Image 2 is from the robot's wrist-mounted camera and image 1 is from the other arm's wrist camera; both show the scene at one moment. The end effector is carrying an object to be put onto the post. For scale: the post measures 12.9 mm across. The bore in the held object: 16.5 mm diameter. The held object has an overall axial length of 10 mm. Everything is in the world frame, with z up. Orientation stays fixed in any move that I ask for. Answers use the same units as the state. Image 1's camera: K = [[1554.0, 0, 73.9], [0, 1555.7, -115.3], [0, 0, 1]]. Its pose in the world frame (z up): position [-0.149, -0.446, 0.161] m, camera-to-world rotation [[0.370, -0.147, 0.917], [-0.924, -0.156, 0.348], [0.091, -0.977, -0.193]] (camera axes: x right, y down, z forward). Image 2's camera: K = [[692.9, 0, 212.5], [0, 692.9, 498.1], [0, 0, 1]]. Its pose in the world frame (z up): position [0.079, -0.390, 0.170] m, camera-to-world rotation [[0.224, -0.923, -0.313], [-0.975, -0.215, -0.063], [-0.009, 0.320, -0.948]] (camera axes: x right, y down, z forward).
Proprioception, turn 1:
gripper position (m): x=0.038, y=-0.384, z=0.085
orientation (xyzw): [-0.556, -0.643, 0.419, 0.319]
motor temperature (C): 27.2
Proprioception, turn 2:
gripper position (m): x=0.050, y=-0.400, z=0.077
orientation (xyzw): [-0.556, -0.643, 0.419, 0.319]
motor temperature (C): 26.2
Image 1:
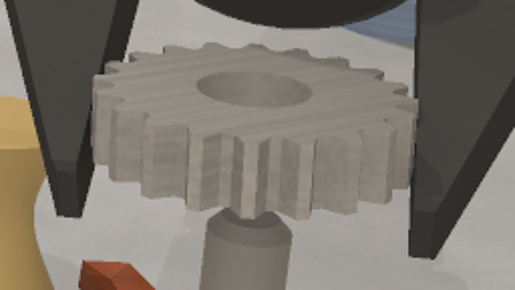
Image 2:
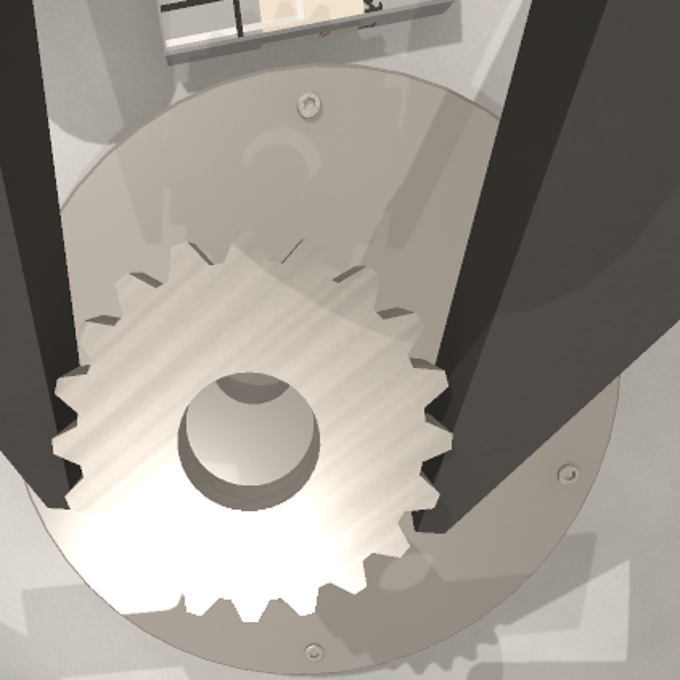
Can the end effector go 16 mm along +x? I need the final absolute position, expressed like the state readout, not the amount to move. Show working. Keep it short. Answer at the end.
Now at x=0.050, y=-0.400, z=0.077
Move by x=0.016, y=0.000, z=0.000
x: 0.050 + 0.016 = 0.066
y: -0.400 + 0.000 = -0.400
z: 0.077 + 0.000 = 0.077
=> x=0.066, y=-0.400, z=0.077

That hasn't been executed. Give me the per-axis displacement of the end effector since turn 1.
x=0.012, y=-0.016, z=-0.008

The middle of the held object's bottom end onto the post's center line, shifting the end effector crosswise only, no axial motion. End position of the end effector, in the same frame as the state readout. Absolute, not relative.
x=0.057, y=-0.400, z=0.077
